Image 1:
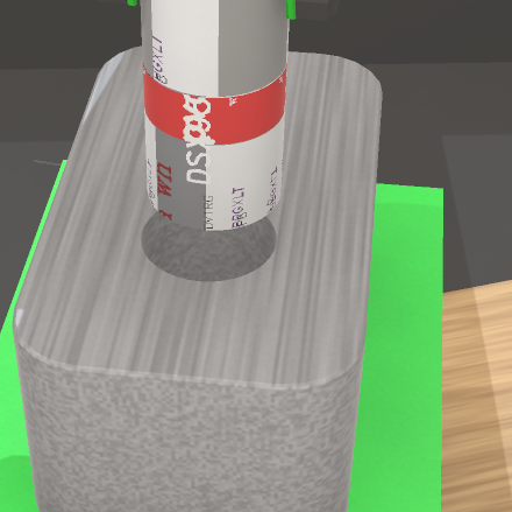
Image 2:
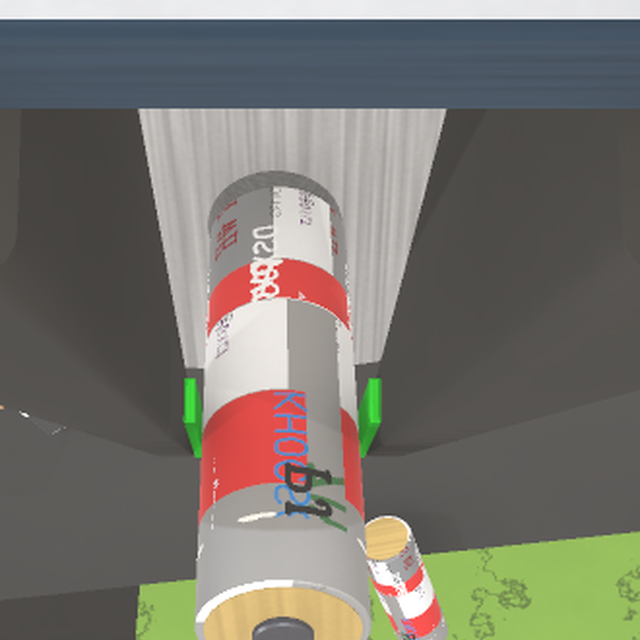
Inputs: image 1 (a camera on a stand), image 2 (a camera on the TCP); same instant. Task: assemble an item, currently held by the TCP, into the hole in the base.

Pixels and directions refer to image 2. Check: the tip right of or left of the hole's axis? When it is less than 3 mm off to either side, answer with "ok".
ok

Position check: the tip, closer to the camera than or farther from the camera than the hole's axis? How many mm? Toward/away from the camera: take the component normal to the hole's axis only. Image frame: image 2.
Closer, 3 mm

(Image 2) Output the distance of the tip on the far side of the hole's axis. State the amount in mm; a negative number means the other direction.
-3

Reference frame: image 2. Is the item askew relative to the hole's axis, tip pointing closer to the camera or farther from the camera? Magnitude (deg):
Closer, 0.8 deg
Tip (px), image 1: [214, 190]
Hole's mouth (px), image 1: [208, 237]
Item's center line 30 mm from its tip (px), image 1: [215, 20]
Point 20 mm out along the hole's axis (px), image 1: [208, 131]
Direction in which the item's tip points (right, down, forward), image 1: [0.00, 0.72, 0.69]
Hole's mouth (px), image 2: [275, 227]
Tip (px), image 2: [277, 241]
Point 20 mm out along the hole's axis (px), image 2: [275, 313]
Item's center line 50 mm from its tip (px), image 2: [281, 497]
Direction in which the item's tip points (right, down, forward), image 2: [0.00, -0.80, 0.60]
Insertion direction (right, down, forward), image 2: [0.00, -0.79, 0.61]
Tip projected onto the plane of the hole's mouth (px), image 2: [277, 211]
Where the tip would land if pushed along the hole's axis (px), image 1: [214, 226]

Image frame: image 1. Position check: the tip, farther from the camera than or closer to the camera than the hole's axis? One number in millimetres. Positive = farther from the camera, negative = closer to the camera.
3
